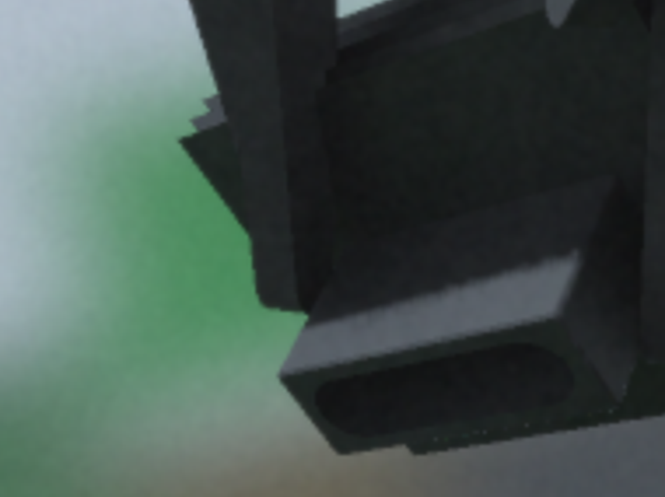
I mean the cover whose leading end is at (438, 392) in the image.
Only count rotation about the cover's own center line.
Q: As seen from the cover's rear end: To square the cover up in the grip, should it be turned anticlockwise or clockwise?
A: Anticlockwise
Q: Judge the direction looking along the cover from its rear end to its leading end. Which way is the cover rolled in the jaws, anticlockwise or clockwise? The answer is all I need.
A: Clockwise
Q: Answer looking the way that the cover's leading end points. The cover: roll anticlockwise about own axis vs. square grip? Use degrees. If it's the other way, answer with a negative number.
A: -25
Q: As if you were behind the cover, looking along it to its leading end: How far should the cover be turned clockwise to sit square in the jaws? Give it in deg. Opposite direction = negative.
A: -25
